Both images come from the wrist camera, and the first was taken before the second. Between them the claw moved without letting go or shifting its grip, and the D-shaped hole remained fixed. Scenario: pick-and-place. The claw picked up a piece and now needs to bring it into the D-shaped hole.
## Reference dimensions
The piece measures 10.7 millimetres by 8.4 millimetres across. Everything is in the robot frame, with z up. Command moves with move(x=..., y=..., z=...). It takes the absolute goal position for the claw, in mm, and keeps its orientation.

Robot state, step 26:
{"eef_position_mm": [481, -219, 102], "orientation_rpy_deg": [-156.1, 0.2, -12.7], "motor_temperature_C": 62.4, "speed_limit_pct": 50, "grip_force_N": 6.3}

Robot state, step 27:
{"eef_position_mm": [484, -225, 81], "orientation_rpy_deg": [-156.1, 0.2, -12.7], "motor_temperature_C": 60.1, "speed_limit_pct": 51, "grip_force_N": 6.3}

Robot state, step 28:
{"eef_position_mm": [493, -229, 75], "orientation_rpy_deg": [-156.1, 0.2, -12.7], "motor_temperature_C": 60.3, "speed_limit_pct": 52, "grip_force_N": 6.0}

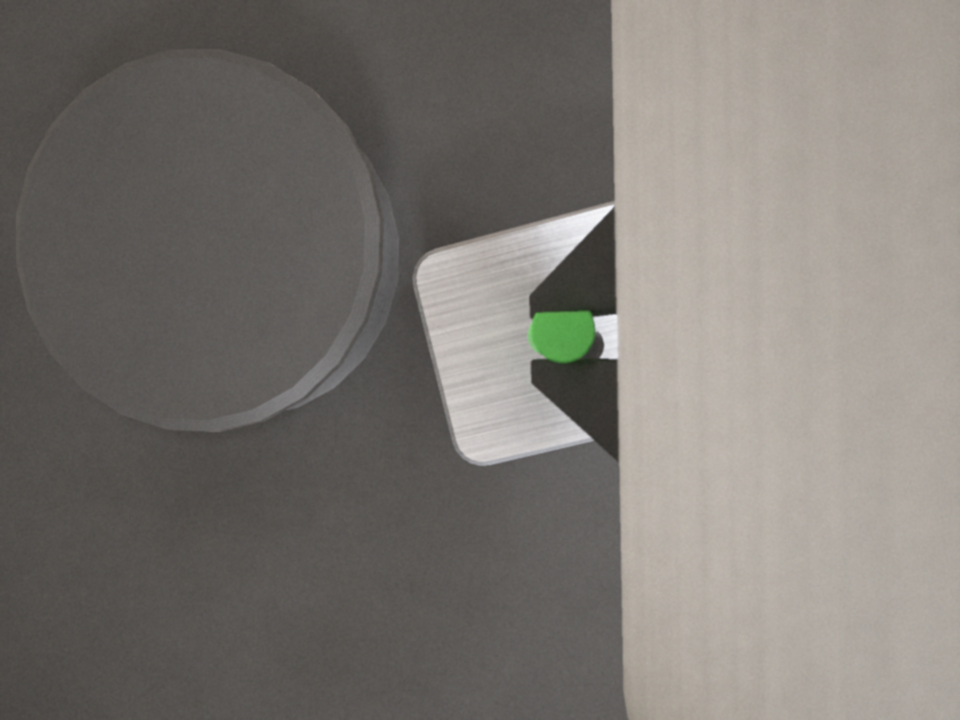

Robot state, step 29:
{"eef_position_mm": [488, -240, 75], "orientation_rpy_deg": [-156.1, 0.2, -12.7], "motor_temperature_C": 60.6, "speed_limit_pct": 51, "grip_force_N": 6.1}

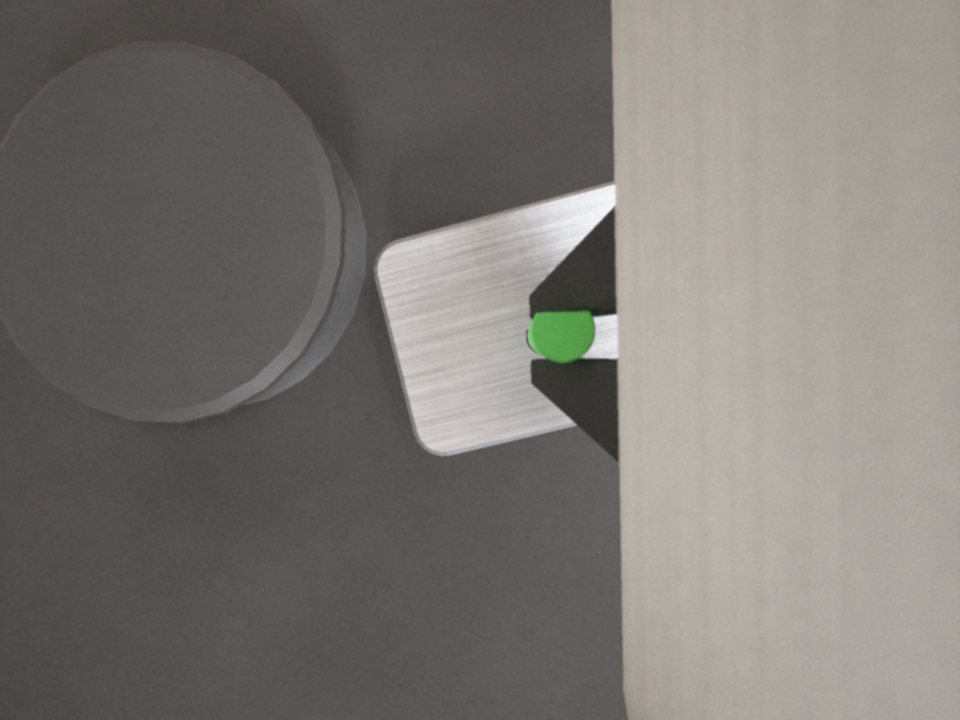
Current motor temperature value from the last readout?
60.6 C
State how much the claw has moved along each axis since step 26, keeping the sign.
[7, -21, -27]
